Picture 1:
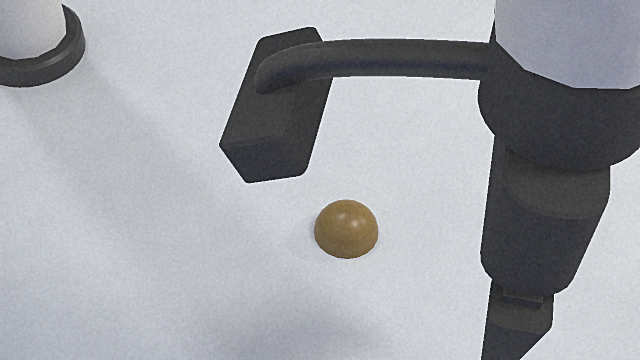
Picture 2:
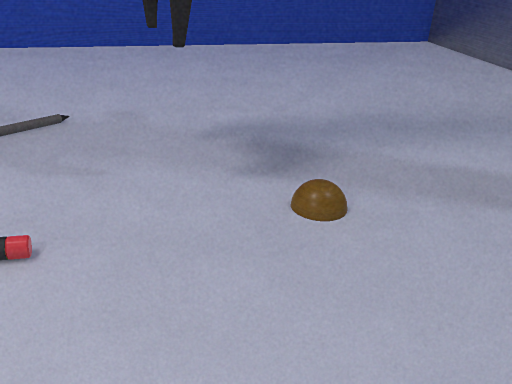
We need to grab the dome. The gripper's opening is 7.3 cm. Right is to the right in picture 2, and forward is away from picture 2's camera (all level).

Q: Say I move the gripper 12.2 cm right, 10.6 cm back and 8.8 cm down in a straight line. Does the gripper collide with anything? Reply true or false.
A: false
